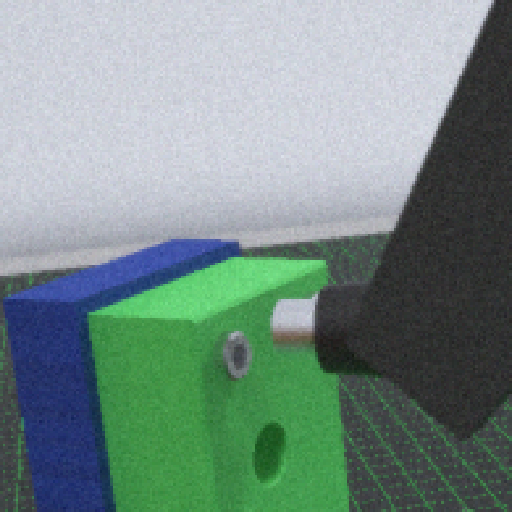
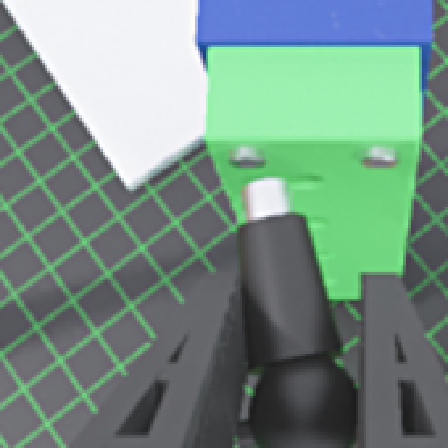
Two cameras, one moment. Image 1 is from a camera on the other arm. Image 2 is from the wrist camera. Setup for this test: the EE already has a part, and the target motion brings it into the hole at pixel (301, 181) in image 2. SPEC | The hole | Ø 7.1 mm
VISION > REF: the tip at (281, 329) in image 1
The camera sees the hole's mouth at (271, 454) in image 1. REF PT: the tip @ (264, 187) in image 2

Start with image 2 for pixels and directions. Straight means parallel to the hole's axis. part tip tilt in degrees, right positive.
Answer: -12
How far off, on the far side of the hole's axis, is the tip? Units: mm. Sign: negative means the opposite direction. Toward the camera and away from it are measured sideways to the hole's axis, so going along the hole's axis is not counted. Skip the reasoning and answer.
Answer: -16.1
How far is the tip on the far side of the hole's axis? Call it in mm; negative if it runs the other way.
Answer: -16.1
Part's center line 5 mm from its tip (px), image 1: (324, 329)
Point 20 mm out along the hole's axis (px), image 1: (424, 469)
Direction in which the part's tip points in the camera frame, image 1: [-0.98, -0.01, 0.22]
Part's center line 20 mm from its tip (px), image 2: (291, 333)
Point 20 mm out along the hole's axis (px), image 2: (297, 314)
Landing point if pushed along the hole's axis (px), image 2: (266, 147)
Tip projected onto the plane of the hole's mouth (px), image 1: (237, 327)
